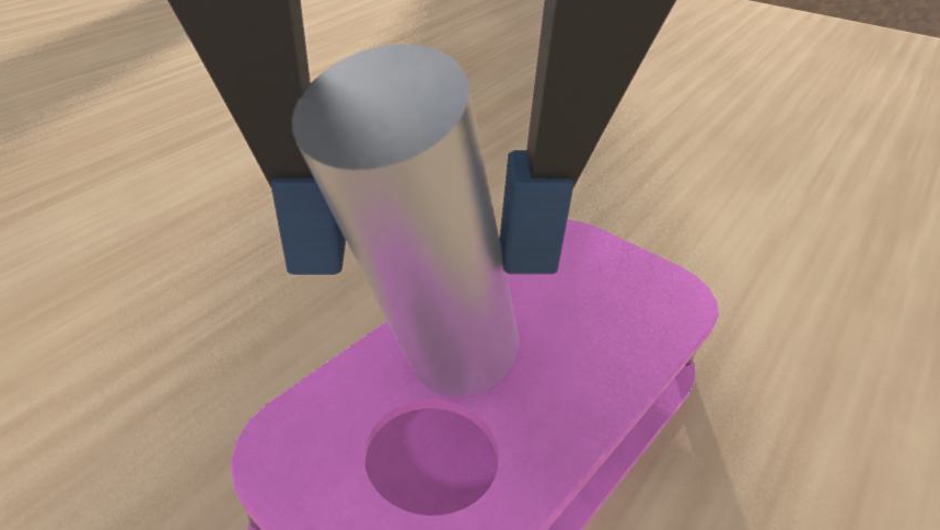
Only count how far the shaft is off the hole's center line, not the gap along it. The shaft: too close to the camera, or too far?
Too far
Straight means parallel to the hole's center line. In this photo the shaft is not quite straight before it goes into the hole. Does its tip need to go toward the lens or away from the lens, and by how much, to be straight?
Toward the lens, 17°
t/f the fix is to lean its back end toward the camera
false
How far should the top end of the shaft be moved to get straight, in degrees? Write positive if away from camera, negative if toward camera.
+17°
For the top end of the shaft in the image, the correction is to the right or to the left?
right
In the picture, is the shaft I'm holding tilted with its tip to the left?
No
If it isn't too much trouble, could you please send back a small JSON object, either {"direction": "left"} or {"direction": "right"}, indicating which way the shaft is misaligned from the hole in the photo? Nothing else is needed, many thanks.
{"direction": "right"}
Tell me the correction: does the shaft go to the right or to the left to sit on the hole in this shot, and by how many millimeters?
To the left, 4.0 millimeters
